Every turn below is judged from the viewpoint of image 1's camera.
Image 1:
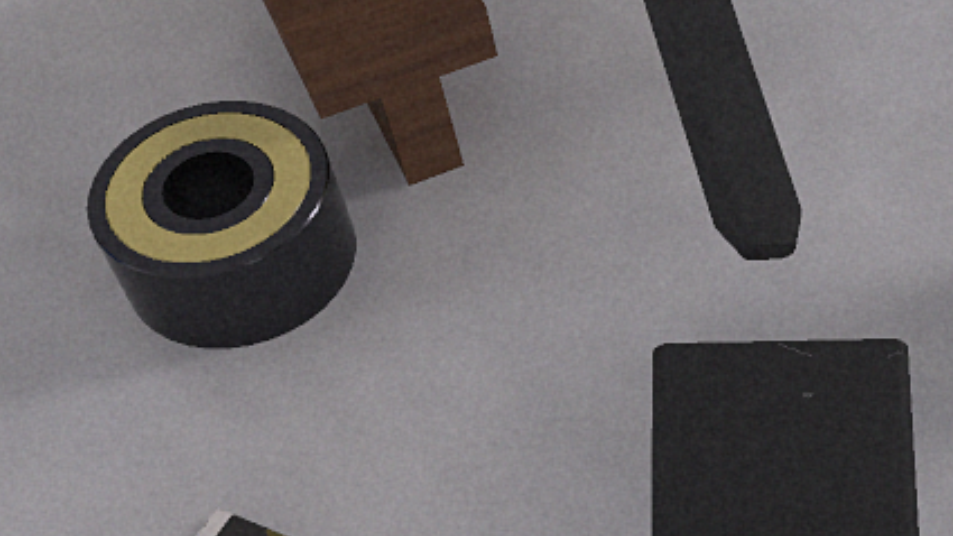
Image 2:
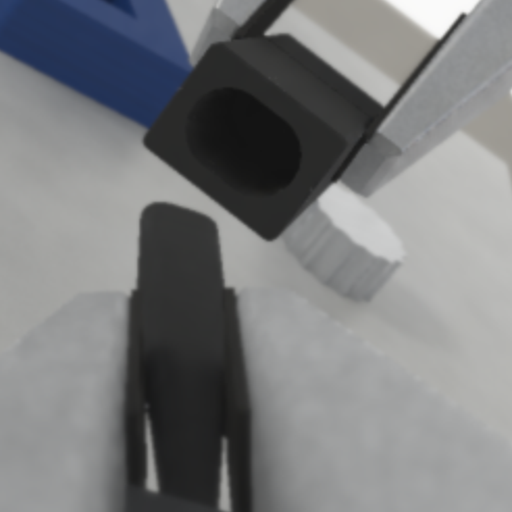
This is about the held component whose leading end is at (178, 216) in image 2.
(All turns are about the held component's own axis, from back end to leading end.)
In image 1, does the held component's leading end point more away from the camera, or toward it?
Toward
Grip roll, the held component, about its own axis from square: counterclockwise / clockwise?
Counterclockwise
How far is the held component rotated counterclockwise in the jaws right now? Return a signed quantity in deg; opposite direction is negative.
18.8
